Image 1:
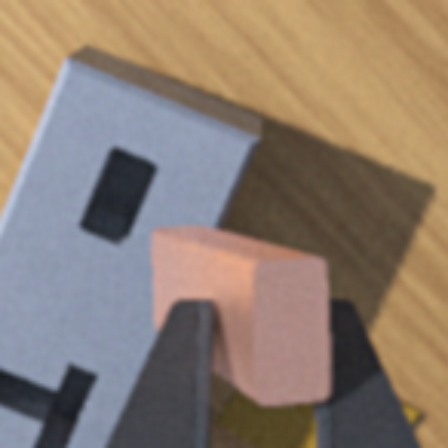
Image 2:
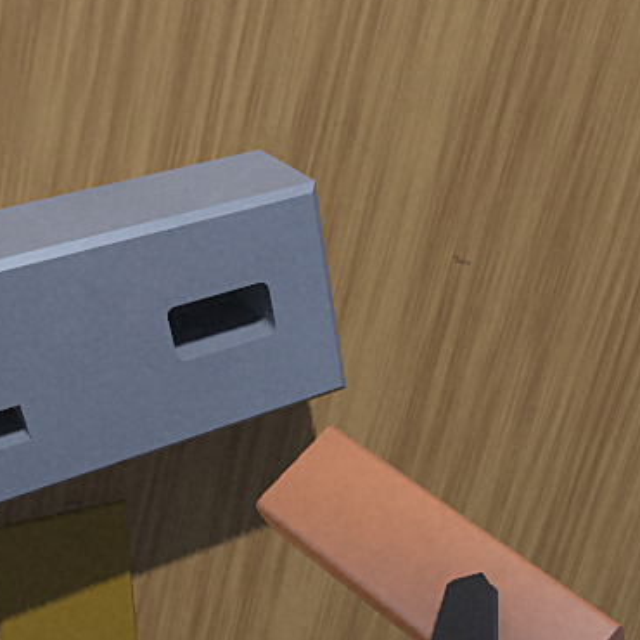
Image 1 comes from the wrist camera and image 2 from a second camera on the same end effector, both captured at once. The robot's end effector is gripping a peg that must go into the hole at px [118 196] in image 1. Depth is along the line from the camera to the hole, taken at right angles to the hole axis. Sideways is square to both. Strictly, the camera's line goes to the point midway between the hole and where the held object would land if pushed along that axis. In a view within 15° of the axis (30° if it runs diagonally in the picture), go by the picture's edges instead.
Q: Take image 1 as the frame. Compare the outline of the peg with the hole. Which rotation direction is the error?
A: Counterclockwise
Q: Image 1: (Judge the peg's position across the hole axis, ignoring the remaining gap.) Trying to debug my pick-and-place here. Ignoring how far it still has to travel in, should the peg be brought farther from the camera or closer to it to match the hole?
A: Closer
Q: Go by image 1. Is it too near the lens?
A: No
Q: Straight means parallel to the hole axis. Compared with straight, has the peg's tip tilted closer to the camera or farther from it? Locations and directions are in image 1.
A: Farther from the camera.
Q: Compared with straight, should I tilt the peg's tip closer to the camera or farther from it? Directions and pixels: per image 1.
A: Closer to the camera.
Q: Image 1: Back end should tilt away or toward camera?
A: away
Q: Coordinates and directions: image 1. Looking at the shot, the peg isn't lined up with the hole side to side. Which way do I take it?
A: Left
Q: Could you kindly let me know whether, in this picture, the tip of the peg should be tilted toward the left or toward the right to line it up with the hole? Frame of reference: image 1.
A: The tip should be tilted toward the right.
